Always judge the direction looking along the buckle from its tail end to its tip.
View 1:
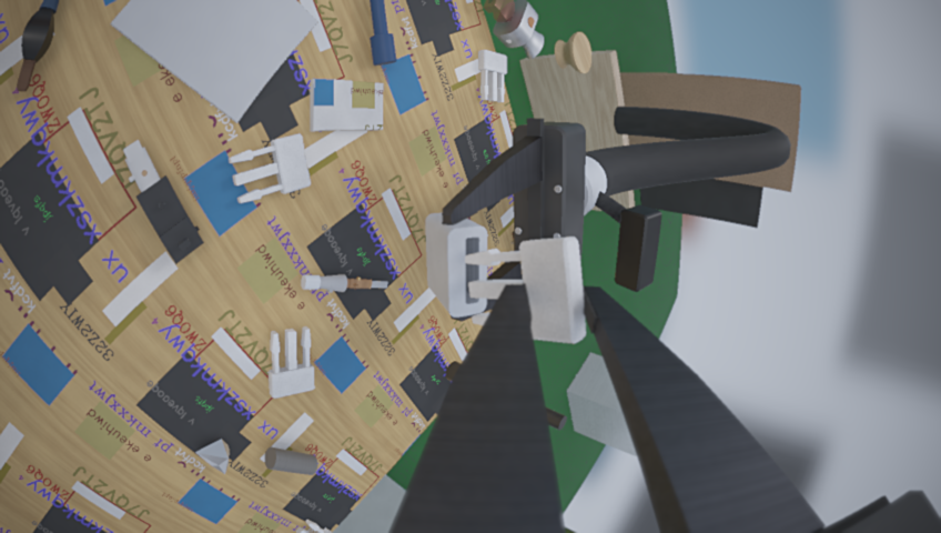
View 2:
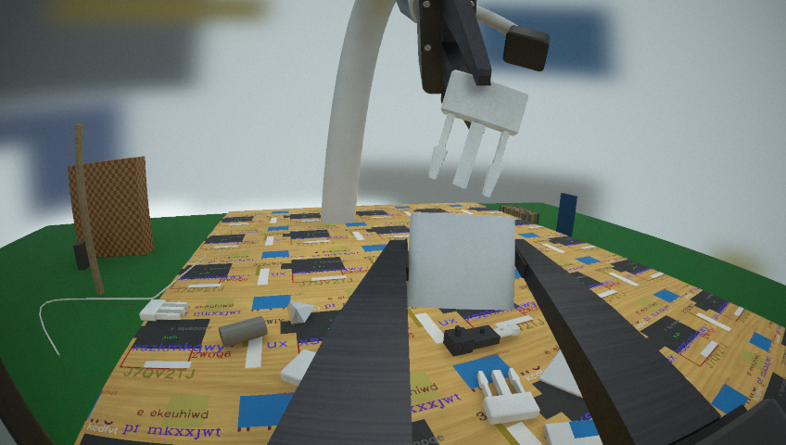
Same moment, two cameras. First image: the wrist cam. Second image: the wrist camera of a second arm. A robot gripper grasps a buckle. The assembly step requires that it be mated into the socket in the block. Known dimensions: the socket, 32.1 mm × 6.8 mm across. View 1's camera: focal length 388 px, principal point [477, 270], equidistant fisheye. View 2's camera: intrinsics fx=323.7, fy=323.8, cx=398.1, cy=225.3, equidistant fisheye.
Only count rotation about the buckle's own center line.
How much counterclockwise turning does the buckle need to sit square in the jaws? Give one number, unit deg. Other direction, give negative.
-12
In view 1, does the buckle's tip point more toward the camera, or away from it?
Away
